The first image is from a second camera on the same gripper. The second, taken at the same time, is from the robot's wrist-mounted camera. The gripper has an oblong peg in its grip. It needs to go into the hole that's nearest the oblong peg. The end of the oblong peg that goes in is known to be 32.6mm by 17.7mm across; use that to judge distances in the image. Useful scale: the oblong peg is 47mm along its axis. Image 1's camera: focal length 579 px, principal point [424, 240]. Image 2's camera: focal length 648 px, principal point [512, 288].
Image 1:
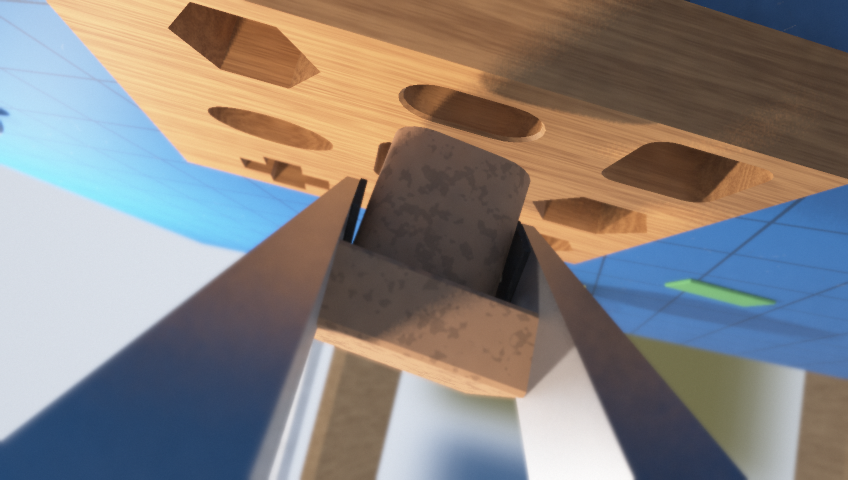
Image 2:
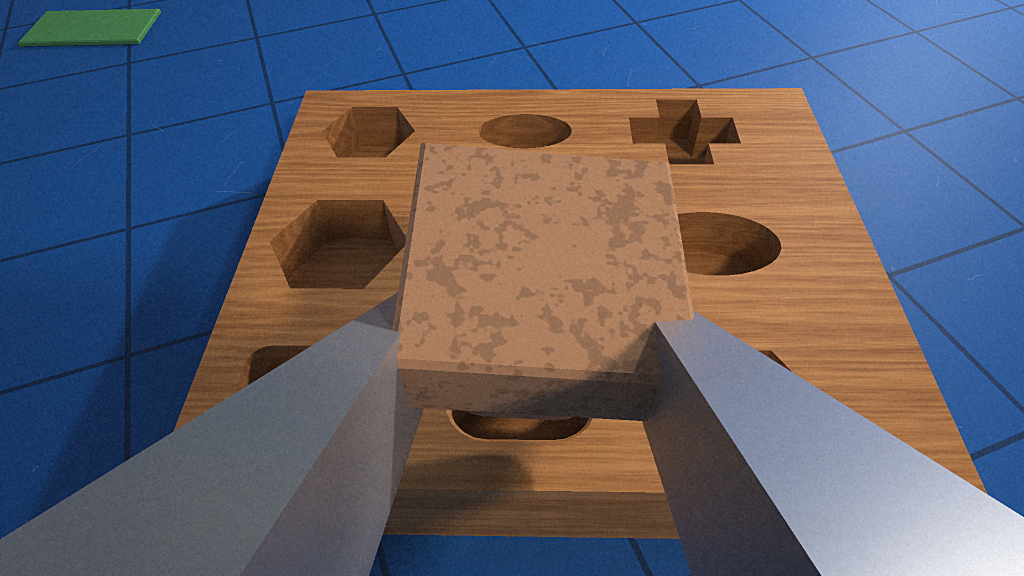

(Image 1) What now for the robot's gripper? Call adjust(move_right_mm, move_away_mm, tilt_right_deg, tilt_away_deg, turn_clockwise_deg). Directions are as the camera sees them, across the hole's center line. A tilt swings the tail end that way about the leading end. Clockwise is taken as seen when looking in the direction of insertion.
adjust(-0.2, 1.4, 6, 5, 0)
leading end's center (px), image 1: [462, 160]
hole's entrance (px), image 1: [471, 115]
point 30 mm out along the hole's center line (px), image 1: [442, 237]
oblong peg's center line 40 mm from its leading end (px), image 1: [404, 326]
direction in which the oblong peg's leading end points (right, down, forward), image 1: [0.32, -0.91, 0.27]
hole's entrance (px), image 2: [520, 401]
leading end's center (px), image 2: [519, 380]
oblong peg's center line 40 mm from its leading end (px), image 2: [542, 274]
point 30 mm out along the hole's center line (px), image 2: [519, 326]
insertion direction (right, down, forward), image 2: [0.02, 0.64, 0.77]
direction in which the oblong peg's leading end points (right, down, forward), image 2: [-0.09, 0.57, 0.82]
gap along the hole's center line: 11.7 mm
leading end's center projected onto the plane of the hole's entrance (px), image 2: [520, 407]
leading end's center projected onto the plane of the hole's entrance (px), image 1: [473, 113]
